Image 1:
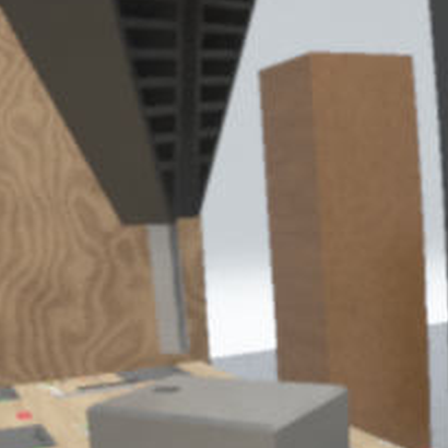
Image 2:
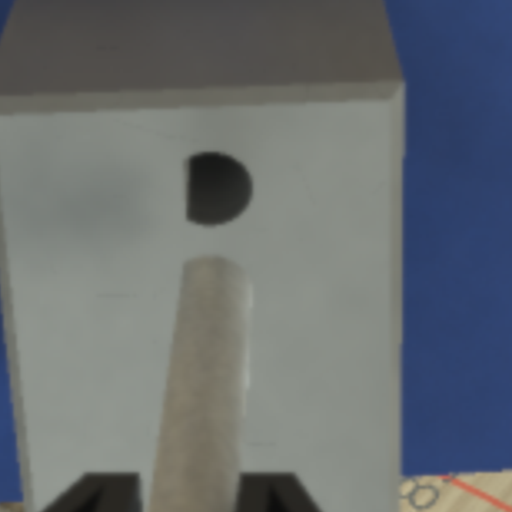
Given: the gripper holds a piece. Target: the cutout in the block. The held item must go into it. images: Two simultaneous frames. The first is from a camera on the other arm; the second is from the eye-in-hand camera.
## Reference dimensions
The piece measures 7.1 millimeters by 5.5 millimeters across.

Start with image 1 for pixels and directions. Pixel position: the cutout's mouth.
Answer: [165, 390]

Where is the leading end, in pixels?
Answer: [175, 352]

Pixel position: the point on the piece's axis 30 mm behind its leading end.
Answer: [162, 229]

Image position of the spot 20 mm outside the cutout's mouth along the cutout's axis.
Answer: [158, 310]

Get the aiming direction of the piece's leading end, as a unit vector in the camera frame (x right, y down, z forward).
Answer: [0.09, 0.99, 0.11]

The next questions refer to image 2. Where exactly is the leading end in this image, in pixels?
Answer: [210, 289]

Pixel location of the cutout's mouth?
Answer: [210, 189]

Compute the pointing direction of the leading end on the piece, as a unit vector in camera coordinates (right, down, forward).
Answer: [-0.05, -0.37, 0.93]

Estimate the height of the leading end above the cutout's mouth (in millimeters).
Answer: 10 mm

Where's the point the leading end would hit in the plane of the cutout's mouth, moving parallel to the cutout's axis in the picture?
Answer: [211, 228]

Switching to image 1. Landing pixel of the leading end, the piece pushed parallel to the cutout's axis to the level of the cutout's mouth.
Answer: [178, 391]

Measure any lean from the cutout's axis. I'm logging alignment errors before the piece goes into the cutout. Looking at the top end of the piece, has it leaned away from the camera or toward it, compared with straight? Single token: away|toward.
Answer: toward

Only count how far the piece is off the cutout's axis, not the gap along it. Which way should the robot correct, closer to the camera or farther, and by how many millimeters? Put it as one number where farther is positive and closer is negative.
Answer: +2 mm

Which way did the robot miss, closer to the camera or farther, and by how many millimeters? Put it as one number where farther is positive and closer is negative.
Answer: -2 mm

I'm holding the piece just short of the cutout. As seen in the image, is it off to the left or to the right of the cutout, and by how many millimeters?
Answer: To the right, 3 mm

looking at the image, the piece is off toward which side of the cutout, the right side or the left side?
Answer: the right side

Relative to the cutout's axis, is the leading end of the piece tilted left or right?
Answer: Right

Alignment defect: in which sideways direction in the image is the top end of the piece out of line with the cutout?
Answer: Left

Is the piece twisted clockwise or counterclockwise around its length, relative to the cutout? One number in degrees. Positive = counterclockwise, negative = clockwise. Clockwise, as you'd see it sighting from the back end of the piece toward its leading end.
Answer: 0
